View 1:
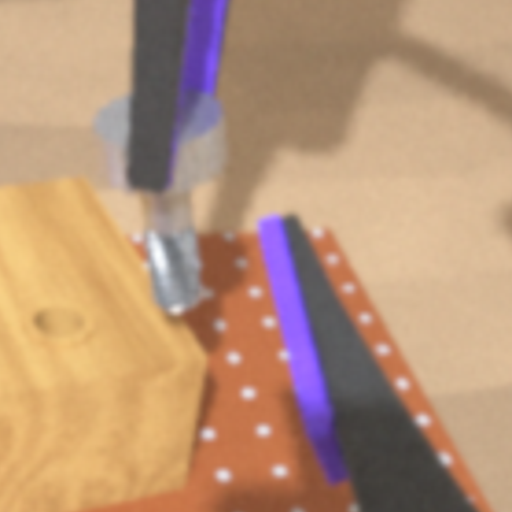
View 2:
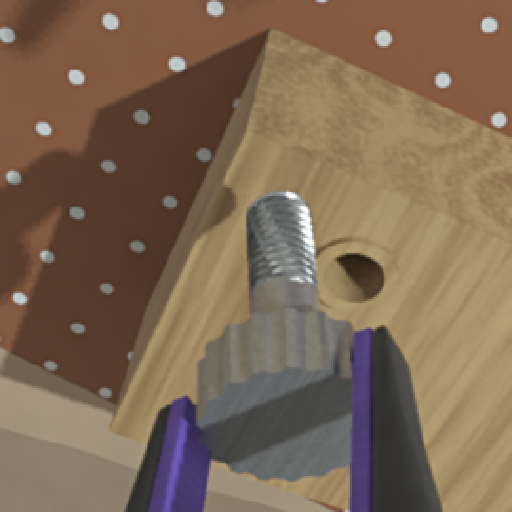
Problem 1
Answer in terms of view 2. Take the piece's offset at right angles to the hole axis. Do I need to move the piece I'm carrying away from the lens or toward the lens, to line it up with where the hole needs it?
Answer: I need to move it away from the lens.
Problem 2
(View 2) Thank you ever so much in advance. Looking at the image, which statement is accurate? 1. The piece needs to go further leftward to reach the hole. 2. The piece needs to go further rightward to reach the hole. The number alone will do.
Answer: 2
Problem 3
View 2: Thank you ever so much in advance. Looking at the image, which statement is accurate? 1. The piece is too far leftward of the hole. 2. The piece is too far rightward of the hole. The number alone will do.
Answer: 1
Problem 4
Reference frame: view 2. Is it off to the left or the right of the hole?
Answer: left
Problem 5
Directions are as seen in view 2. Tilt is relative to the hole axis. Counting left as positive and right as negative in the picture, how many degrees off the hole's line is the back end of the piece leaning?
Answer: -9°
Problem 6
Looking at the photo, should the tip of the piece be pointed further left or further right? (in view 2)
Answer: It should be pointed further right.
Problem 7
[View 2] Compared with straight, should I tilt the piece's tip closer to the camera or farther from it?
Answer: Farther from the camera.
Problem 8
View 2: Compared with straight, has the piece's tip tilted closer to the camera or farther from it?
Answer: Closer to the camera.
